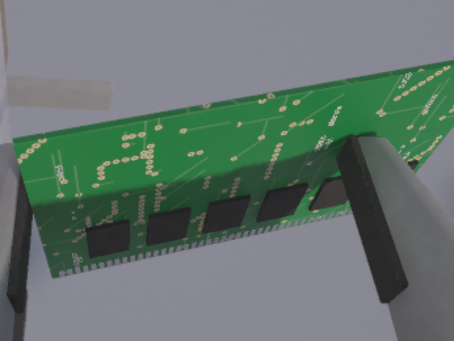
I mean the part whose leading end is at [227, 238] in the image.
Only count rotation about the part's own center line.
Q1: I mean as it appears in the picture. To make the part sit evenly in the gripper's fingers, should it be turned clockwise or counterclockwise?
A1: Clockwise
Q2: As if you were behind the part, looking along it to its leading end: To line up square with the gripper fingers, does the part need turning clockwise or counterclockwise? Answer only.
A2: Clockwise
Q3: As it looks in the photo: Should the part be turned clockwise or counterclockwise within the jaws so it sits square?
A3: Clockwise
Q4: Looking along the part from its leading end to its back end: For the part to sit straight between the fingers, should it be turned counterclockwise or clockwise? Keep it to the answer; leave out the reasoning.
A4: Counterclockwise
